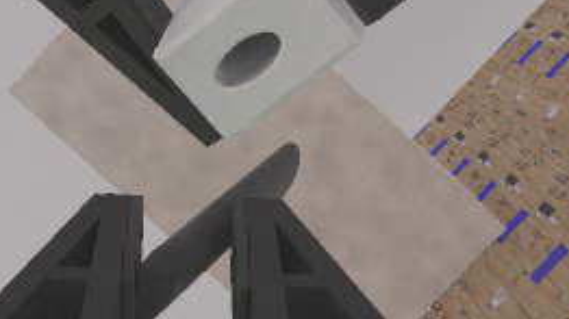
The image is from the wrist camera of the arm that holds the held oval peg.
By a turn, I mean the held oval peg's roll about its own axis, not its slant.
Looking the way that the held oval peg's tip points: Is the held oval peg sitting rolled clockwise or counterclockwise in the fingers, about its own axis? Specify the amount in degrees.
Clockwise, 23.2 degrees
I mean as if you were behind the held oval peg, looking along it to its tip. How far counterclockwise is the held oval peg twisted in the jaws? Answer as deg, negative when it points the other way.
-23.2
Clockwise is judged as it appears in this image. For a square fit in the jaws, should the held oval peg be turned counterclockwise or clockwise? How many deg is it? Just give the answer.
Counterclockwise, 23.2 degrees
